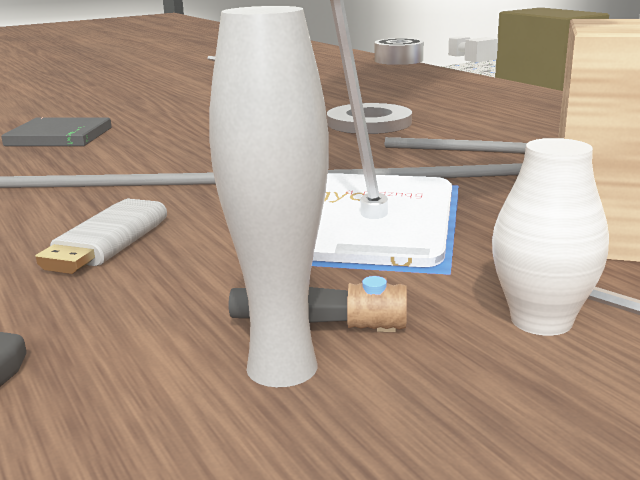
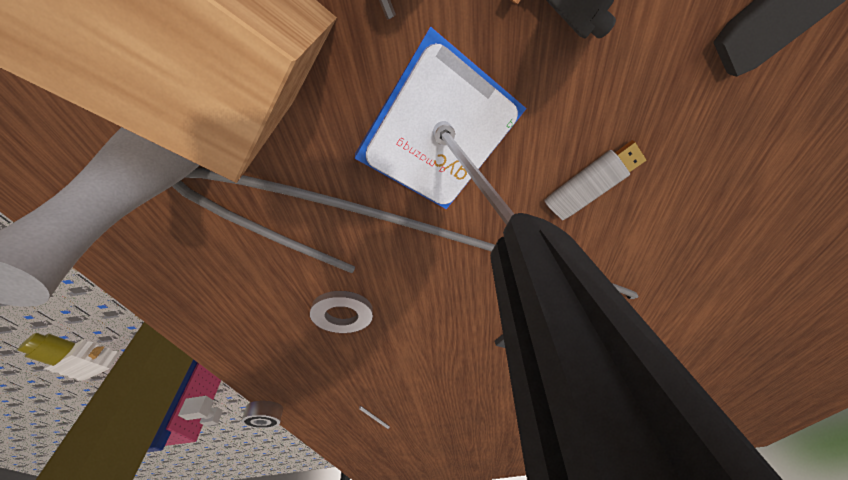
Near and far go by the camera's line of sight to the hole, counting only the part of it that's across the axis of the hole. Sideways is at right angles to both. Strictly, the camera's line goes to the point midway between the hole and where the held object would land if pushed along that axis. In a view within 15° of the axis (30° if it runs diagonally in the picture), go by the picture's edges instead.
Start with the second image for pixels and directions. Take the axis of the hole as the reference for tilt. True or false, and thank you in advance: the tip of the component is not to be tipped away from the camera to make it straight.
False
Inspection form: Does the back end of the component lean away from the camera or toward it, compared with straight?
The back end leans 8° away from the camera.
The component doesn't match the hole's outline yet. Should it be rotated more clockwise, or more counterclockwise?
It should be rotated more clockwise.
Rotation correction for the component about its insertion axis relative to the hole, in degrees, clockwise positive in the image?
+12
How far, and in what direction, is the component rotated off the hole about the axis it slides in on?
12 degrees counterclockwise
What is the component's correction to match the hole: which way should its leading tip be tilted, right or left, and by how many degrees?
Right, 3 degrees
